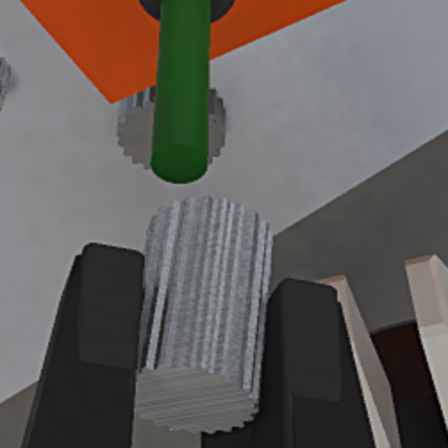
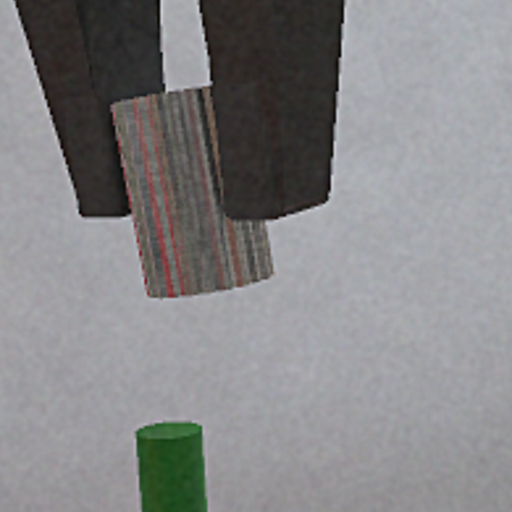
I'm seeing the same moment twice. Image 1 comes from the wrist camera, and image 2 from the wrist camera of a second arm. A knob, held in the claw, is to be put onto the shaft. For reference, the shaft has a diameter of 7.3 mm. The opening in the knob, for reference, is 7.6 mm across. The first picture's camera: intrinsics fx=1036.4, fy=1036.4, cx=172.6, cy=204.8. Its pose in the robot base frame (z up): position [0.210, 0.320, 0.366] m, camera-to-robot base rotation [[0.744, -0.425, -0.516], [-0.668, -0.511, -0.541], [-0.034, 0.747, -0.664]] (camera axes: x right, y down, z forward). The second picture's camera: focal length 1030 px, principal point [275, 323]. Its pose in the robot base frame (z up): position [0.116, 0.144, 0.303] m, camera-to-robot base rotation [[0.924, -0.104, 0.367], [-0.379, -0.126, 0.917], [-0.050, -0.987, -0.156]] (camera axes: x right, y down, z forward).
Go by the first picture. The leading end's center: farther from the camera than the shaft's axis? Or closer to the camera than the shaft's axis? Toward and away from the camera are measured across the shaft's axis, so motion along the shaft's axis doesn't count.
closer
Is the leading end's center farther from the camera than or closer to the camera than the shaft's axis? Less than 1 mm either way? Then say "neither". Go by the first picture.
closer
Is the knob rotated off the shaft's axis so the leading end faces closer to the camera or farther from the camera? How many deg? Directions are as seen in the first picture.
3.6° closer
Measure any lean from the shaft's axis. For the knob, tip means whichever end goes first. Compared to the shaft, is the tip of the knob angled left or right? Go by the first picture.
Right.
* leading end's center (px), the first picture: [210, 235]
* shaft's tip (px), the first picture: [179, 164]
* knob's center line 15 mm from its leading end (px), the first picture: [194, 350]
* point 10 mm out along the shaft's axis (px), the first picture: [176, 224]
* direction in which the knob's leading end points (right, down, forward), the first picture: [0.13, -0.78, 0.61]
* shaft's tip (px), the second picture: [168, 430]
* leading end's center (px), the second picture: [211, 284]
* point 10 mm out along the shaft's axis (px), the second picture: [162, 340]
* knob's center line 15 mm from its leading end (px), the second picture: [187, 148]
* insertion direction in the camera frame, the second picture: [0.05, 0.99, 0.16]
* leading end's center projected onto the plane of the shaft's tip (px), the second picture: [219, 420]
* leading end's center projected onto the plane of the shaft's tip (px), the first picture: [212, 138]
